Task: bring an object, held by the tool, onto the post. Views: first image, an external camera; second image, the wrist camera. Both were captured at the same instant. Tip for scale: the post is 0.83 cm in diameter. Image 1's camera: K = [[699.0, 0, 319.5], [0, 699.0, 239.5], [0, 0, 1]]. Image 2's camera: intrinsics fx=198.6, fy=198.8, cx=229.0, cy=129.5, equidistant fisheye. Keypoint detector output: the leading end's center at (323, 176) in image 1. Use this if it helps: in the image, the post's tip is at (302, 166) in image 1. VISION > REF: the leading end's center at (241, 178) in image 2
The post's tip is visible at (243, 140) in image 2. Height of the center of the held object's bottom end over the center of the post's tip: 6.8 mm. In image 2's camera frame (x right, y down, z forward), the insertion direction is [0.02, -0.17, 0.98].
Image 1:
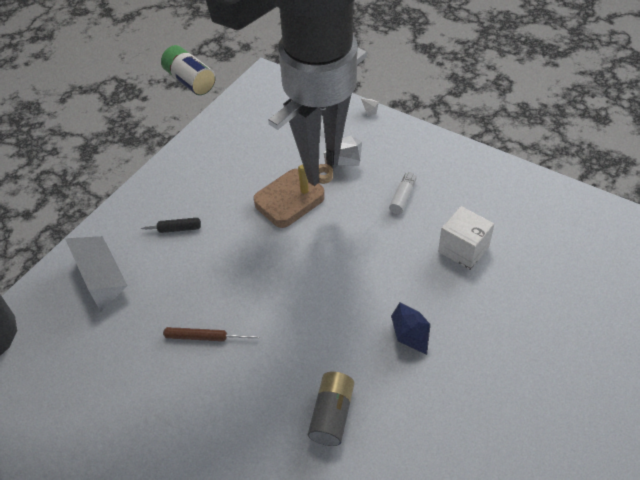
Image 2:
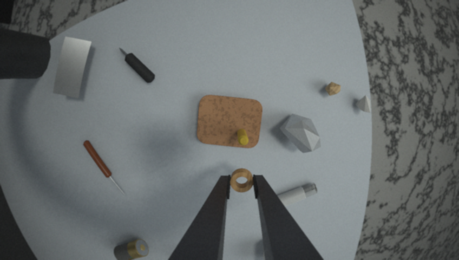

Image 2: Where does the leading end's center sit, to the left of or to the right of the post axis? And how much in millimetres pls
left, 5.5 mm
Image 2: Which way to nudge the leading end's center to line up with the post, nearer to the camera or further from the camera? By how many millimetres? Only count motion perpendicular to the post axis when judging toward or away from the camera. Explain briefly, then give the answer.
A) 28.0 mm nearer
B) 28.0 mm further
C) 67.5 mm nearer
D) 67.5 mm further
Image 2: leading end at (241, 178), post at (243, 140)
Image 1: leading end at (323, 176), post at (302, 166)
Let g be the gap along the axis, d the offset away from image 2's camera, and s the offset to the right in image 2
s ≈ -5.5 mm
In image 2 it looks 28.4 mm out along the axis: 0.23 g + 0.97 d + 0.07 s = 28.4
In image 1 it looks -10.9 mm out along the axis: 0.7 g - 0.45 d + 0.56 s = -10.9
Solving: g = 6.9 mm, d = 28.0 mm
Final answer: A
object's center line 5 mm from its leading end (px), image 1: (323, 173)
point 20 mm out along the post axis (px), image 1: (300, 151)
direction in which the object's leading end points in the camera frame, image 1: [0.03, 0.58, 0.82]
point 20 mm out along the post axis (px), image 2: (244, 147)
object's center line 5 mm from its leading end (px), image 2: (241, 180)
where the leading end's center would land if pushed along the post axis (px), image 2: (241, 174)
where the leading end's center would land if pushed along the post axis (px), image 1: (323, 181)
